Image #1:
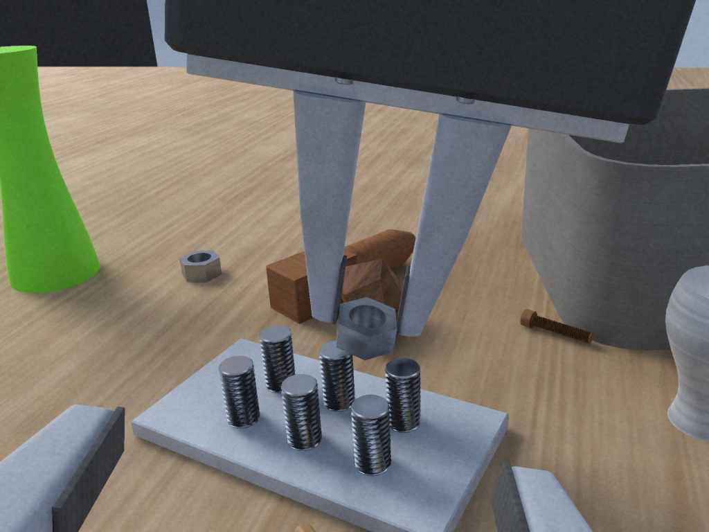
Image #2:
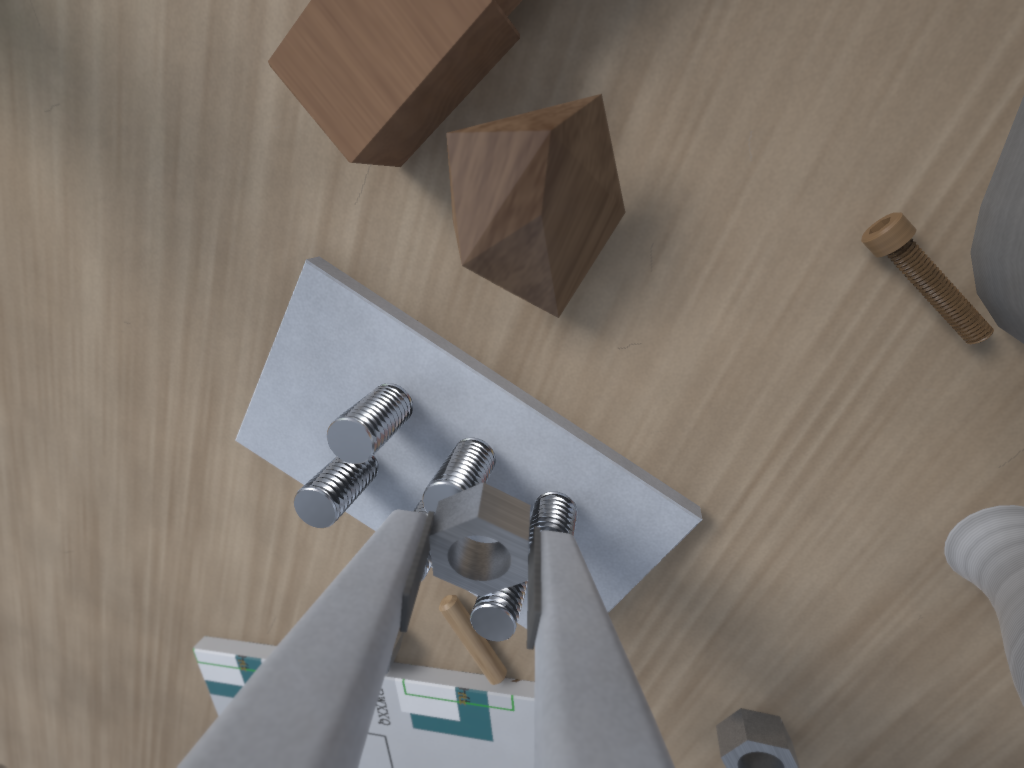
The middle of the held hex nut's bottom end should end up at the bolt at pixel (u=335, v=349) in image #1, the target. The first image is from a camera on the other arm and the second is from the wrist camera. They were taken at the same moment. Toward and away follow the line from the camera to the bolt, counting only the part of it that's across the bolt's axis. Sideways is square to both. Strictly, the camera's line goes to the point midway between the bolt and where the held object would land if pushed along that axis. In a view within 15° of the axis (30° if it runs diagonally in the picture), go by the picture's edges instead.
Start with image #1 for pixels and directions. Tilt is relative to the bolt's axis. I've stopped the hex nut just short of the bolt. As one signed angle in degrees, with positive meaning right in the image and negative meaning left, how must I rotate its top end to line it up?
-8.6°
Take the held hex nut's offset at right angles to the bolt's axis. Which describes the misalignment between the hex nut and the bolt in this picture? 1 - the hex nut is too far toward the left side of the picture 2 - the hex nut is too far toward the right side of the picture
2
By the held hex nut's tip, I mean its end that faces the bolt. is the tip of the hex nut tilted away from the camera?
yes
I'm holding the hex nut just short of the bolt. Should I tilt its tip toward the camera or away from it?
Toward the camera.
